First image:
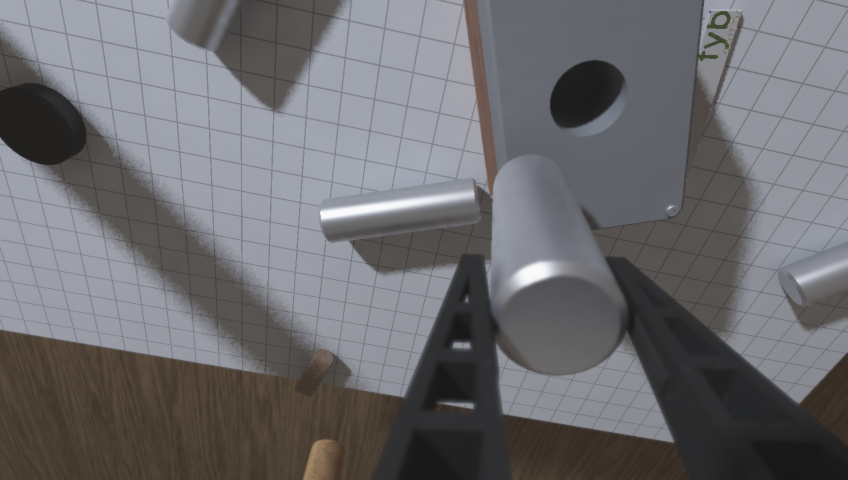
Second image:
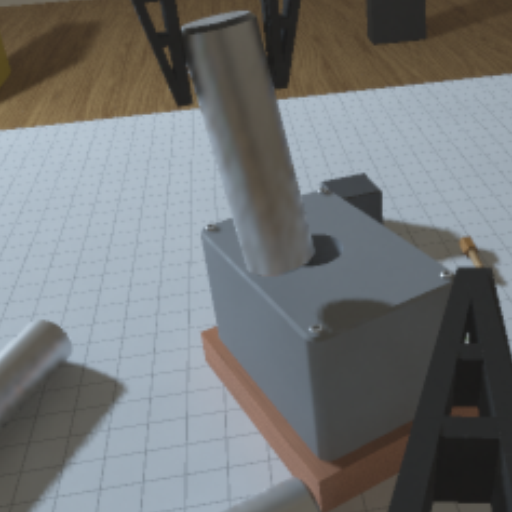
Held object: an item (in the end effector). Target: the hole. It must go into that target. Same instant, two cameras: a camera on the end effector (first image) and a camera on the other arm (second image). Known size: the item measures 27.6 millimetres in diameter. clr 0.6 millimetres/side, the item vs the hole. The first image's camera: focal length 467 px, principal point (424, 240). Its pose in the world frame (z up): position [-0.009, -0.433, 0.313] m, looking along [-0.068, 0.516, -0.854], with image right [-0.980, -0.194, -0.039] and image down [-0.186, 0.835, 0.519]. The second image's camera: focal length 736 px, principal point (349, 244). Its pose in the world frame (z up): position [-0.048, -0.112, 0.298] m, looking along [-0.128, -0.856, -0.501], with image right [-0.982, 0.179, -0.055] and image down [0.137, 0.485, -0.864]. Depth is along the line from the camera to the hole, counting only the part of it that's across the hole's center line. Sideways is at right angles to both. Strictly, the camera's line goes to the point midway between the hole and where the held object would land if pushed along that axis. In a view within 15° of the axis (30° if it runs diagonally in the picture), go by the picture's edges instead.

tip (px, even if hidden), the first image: (529, 188)
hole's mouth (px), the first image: (588, 99)
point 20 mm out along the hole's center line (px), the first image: (603, 115)
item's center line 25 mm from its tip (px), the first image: (533, 210)
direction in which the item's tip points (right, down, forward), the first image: [0.14, -0.39, 0.91]
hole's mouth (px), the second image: (311, 249)
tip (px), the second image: (281, 262)
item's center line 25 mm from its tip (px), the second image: (266, 205)
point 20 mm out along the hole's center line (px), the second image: (307, 210)
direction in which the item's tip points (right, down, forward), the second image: [0.20, 0.89, 0.41]
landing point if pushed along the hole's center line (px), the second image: (285, 295)
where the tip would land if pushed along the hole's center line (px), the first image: (523, 172)
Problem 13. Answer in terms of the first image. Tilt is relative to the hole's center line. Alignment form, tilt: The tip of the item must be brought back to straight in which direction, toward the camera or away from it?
The tip must be brought back 9.8° toward the camera.
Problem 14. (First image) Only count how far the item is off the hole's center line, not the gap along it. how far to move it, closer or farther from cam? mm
closer, 12 mm
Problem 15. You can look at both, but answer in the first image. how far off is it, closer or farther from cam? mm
farther, 12 mm
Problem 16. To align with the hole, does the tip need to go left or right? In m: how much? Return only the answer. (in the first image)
right, 0.035 m
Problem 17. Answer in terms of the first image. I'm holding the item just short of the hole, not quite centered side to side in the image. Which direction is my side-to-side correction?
Rightward.
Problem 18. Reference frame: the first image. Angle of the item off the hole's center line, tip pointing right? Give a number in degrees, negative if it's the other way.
0.3
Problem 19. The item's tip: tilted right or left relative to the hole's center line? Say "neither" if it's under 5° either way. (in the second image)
right
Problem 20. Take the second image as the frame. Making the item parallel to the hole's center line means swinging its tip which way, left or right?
left
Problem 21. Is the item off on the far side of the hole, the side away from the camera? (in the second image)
No
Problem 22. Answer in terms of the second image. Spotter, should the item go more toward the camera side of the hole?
No
